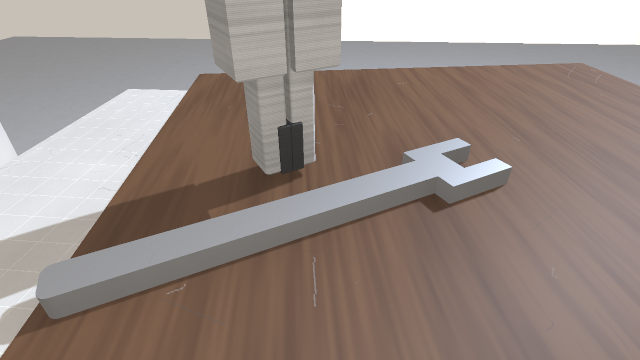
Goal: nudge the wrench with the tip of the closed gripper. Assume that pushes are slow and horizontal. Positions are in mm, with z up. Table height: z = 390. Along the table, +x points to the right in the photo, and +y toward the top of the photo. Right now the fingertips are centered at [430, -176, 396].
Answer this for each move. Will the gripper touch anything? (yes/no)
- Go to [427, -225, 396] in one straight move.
yes
